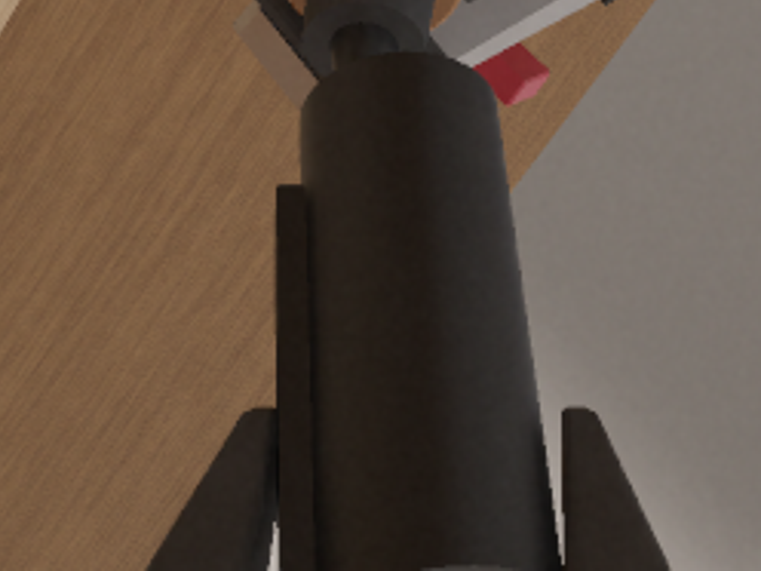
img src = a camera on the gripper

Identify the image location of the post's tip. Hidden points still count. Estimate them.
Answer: (358,93)

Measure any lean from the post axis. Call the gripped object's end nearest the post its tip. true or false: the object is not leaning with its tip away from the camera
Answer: true

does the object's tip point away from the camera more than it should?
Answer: no

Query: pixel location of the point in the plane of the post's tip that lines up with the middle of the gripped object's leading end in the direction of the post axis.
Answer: (402,75)

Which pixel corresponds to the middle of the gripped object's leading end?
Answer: (398,115)

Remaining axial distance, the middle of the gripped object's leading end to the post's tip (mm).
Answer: 5.1 mm

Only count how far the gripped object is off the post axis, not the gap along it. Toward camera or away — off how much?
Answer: 3.0 mm toward the camera.

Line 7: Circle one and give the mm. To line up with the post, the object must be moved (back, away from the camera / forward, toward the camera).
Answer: Back, away from the camera, 3.0 mm

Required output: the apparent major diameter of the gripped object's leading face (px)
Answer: 198

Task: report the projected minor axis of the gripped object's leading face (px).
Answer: 125

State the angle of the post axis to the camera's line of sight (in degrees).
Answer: 47.7

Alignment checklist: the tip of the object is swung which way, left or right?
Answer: left

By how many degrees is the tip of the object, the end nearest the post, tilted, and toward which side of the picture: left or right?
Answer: 7.9° to the left
